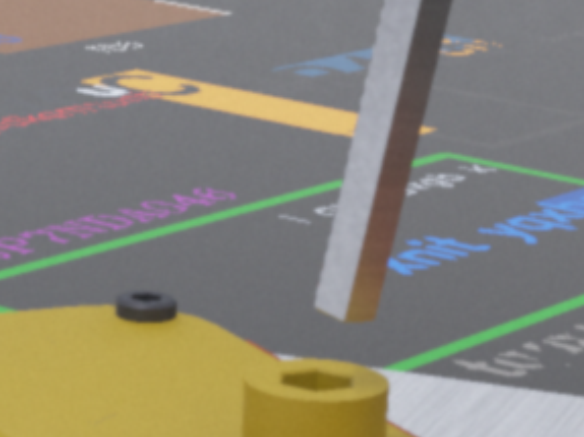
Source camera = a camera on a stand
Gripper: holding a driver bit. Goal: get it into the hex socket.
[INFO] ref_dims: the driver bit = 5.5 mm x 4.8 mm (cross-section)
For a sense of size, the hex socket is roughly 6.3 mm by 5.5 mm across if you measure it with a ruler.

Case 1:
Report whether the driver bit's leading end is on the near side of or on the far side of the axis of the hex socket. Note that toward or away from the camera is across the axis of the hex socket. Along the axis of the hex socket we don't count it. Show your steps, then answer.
Tip at (344, 309), hex socket at (316, 379)
Gap along the axis ≈ 6.6 mm
Pushed straight in, it lands at (340, 389)
Its miss has a component of 8.6 px to the near side
Scale that way ≈ 3.6 px/mm
Offset = 8.6 / 3.6 = 2.4 mm
=> near side

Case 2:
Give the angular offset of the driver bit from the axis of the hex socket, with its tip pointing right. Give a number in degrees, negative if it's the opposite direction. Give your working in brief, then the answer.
Tip at (344, 309)
20 mm back along its center line: (399, 77)
If it were straight, that would be at (357, 57)
The difference has a component of 42.5 px right
At about 13.18 px/mm, that's 42.5 / 13.18 = 3.2 mm
Its upper end leans asin(3.2 / 20) = 9° that way, so its tip points left
=> -9

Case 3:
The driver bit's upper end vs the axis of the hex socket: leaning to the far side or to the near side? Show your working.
If it were straight, the driver bit would be seen about 75° from end-on
It's seen about 64° from end-on
Its upper end leans 75 - 64 = 11° to the near side, so its tip points to the far side
=> near side

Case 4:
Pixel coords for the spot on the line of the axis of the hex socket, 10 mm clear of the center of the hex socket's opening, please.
(322, 258)

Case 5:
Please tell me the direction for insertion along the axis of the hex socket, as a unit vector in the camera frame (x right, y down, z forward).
[-0.08, 0.95, 0.32]

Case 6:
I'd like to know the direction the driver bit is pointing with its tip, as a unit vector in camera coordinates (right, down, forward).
[-0.25, 0.85, 0.46]
